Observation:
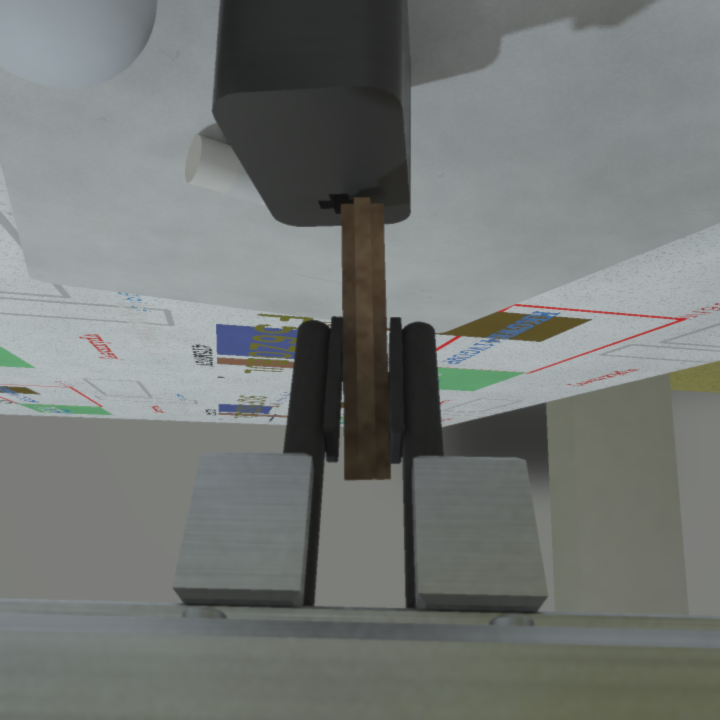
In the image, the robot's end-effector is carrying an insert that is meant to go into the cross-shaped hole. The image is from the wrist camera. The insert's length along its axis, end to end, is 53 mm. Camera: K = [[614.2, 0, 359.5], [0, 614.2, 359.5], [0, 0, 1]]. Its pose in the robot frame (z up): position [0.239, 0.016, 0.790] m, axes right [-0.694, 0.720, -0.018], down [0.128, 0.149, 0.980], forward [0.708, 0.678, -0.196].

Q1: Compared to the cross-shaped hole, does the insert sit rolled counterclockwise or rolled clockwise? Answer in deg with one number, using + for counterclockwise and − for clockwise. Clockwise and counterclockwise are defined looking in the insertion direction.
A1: -6

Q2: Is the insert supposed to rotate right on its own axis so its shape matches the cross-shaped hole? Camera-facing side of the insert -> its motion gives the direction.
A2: no

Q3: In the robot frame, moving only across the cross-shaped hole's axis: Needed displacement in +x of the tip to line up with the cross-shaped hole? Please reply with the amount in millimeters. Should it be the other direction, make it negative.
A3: +4

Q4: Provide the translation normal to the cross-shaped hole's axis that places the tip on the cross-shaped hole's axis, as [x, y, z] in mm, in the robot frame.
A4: [4.2, -1.8, 0.0]

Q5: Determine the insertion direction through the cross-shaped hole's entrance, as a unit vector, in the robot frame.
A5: [0.00, 0.00, -1.00]

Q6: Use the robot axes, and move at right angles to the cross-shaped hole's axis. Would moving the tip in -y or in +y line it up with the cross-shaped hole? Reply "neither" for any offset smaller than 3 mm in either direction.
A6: neither

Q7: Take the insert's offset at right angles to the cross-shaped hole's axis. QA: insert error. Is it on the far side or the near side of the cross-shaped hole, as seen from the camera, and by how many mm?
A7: Near side, 2 mm

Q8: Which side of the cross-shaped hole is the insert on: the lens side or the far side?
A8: the lens side

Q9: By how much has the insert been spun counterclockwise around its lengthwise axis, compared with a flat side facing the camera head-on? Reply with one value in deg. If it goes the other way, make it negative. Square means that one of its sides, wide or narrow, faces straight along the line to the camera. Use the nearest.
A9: 0

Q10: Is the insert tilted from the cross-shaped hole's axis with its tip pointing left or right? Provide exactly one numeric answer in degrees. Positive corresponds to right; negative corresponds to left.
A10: -2

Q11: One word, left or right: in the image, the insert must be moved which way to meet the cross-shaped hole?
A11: left

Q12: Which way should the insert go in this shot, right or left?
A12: It should go left.
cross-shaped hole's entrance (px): [341, 204]
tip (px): [362, 207]
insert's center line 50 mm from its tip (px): [367, 464]
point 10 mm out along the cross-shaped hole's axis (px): [340, 251]
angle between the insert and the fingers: 27°
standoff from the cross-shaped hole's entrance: 1 mm
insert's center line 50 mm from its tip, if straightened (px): [357, 464]
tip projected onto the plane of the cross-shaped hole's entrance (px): [362, 200]
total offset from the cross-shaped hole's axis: 5 mm
